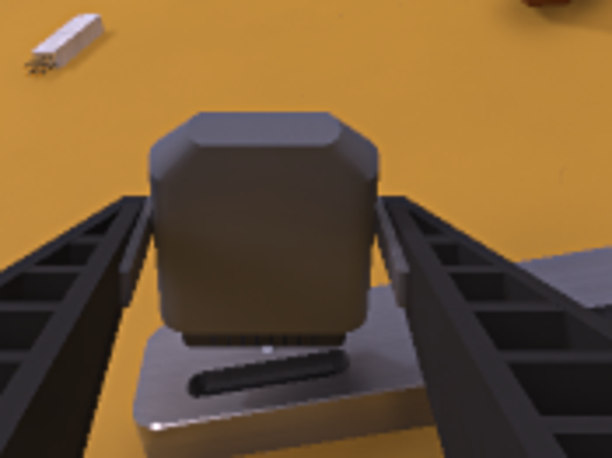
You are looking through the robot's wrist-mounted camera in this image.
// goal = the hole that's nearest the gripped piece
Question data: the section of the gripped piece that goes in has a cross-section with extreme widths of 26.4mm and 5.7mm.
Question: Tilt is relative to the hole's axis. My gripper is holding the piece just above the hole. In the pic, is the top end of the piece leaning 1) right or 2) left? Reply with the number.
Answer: 1

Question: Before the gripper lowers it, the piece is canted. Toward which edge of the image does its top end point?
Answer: Right

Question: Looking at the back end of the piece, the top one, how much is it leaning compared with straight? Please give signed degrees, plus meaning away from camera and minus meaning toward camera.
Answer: -20°

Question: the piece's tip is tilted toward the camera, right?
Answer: no

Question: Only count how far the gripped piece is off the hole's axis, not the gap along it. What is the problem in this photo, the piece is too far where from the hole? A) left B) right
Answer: B

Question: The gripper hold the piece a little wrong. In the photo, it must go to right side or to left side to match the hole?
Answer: Left side

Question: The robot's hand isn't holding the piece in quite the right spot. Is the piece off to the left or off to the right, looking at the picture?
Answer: It's off to the right.

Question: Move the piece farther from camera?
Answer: No

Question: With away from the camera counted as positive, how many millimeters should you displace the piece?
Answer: -1.5 mm
